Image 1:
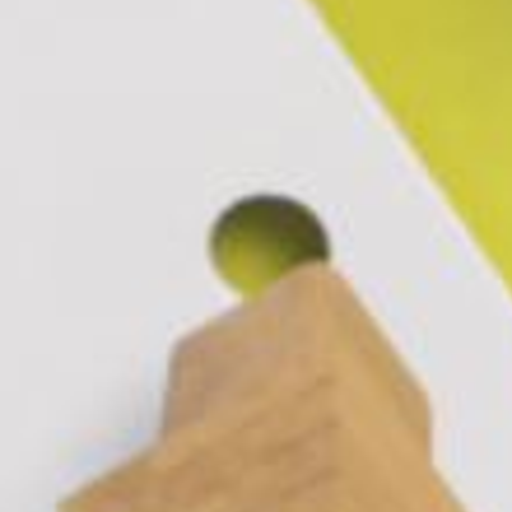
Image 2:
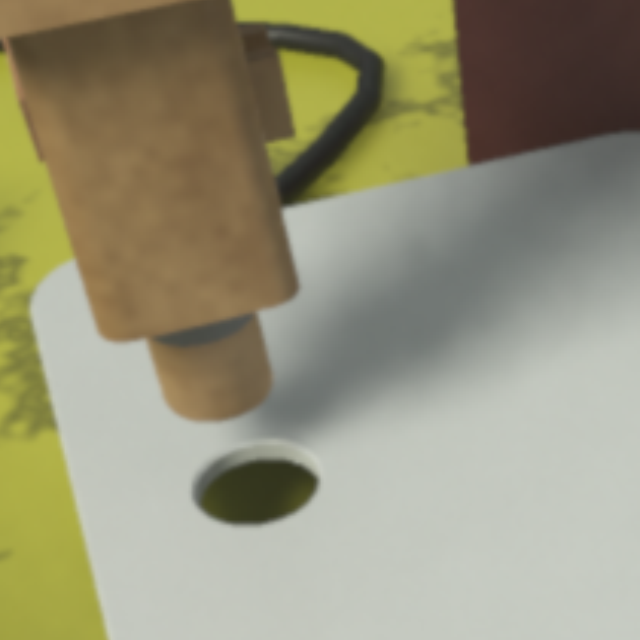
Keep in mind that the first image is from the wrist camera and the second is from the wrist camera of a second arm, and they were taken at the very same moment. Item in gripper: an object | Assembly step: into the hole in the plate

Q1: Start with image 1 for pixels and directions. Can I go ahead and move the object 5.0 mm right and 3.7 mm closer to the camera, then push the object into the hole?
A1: No. That move goes the wrong way. Move the object 5.0 mm left and 3.7 mm closer to the camera. Then guide it straight in.
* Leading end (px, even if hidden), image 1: (303, 322)
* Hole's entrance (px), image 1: (267, 253)
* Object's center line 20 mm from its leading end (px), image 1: (299, 408)
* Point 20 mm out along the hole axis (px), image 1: (254, 326)
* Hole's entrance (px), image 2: (257, 481)
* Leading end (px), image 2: (219, 390)
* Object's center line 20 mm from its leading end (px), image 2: (174, 223)
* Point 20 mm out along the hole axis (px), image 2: (219, 329)
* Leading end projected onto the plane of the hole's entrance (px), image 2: (235, 450)
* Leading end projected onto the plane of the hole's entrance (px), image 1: (307, 292)
